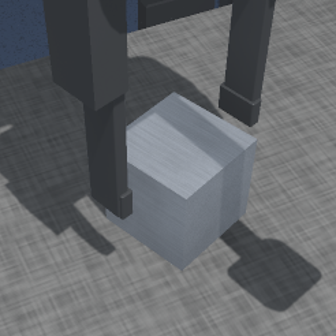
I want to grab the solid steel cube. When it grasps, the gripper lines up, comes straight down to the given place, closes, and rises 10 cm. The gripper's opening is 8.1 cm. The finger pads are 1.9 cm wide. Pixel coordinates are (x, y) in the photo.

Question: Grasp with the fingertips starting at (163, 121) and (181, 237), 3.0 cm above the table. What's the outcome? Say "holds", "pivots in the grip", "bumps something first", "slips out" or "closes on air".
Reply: holds
